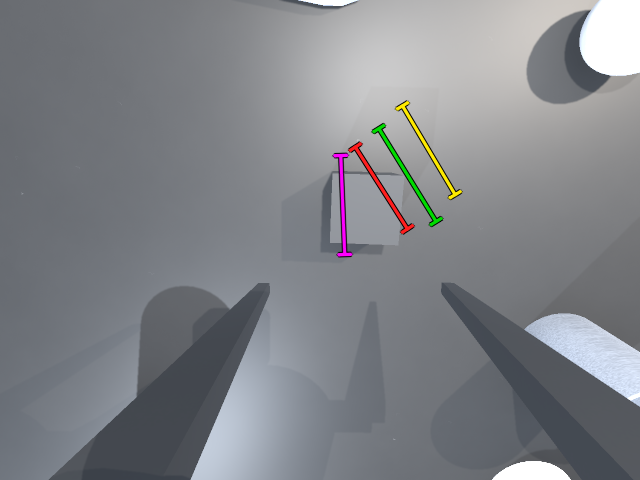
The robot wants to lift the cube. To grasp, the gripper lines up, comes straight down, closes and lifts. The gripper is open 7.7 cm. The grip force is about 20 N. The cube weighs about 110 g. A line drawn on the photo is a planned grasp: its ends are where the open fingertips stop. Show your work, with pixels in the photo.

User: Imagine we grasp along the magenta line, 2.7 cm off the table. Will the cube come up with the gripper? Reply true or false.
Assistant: Open fingertips: (340, 155) and (344, 254)
Way in: clear.
The fingers overlap it by 2.3 cm from their tips.
Width at the pads: 4.9 cm
Once gripped, the pads press on it head-on.
Weight: about 110 g
Center of mass: (362, 205), 1.6 cm horizontally from the middle of where it's gripped
The pads can hold that.
Answer: true
